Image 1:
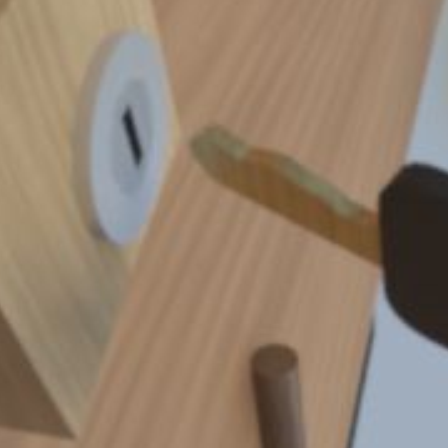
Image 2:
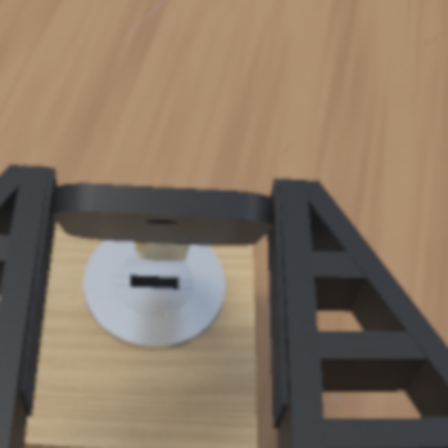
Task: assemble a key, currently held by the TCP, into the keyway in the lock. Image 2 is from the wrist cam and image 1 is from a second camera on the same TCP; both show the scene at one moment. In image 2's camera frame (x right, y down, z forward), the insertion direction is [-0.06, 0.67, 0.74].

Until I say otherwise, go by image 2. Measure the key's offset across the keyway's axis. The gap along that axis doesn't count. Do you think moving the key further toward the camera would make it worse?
No

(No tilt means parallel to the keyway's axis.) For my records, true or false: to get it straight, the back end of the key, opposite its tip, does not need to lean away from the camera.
False

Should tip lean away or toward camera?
toward

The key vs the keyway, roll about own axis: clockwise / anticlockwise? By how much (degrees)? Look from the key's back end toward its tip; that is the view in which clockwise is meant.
0 degrees

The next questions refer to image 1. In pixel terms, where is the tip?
(196, 141)

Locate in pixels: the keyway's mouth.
(132, 137)

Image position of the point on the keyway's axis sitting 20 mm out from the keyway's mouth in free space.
(284, 150)

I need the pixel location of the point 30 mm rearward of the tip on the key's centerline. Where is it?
(394, 242)

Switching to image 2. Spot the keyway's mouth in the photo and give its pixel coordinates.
(154, 282)

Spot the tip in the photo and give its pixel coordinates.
(161, 254)

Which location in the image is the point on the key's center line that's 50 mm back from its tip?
(162, 210)

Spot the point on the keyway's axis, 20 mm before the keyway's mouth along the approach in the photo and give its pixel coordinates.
(156, 223)

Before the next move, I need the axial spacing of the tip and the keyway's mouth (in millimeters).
8.1 mm

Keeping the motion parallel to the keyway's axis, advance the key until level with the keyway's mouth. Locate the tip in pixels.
(159, 277)

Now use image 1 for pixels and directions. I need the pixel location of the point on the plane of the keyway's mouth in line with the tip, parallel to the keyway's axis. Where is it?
(136, 136)
